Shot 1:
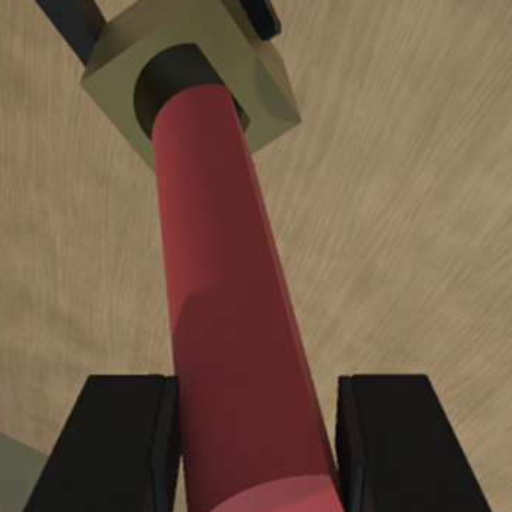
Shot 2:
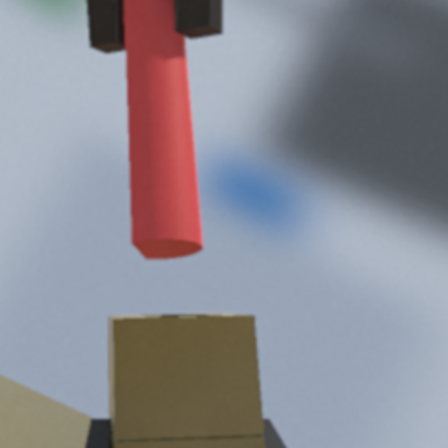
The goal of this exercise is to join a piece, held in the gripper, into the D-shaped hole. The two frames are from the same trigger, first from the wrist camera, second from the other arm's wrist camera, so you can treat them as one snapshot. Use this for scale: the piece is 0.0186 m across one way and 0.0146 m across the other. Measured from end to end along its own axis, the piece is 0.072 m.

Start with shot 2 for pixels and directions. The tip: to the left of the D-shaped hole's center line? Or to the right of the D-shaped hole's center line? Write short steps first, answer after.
Tip at (161, 249), D-shaped hole at (174, 315)
Gap along the axis ≈ 14.1 mm
Pushed straight in, it lands at (164, 315)
Its miss has a component of 9.9 px to the left
Scale that way ≈ 4.58 px/mm
Offset = 9.9 / 4.58 = 2.2 mm
=> Left
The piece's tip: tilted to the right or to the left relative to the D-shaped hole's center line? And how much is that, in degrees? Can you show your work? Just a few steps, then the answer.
Tip at (161, 249)
50 mm back along its center line: (151, 60)
If it were straight, that would be at (154, 46)
The difference has a component of 3.1 px to the left
At about 3.88 px/mm, that's 3.1 / 3.88 = 0.8 mm
Its back end leans asin(0.8 / 50) = 1° that way, so its tip points to the right
=> Right, 1°
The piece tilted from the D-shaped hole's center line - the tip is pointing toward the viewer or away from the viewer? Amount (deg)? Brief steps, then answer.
If it were straight, the piece would be seen about 94° from end-on
It's seen about 104° from end-on
Its back end leans 104 - 94 = 10° away from the viewer, so its tip points toward the viewer
=> Toward, 10°
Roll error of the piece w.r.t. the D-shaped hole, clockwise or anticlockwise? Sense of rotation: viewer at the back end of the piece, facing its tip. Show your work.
Across its tip, its midline runs from (130, 252) to (193, 247)
Matched to the D-shaped hole, that would run from (129, 250) to (193, 249)
So it's rolled about 17° clockwise
=> Clockwise
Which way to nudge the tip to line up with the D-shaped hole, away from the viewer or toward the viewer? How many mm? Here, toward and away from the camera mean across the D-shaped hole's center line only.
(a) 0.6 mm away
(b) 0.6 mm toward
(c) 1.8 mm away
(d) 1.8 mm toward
d
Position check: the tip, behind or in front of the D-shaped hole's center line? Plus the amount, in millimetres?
Behind, 1.8 mm
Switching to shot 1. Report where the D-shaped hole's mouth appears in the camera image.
(193, 103)
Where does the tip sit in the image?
(210, 137)
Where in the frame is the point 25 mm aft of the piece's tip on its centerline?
(229, 229)
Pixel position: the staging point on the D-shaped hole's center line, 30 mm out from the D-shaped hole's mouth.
(192, 175)
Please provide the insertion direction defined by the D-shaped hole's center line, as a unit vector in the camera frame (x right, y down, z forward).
[-0.09, -0.55, 0.83]
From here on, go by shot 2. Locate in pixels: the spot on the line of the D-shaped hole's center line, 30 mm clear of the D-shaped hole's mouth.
(168, 178)
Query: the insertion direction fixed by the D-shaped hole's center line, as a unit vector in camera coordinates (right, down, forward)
[0.02, 0.95, -0.31]
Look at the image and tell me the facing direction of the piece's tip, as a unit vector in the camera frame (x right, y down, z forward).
[0.03, 0.89, -0.46]
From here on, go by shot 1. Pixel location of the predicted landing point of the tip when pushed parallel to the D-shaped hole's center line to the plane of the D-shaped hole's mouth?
(209, 106)
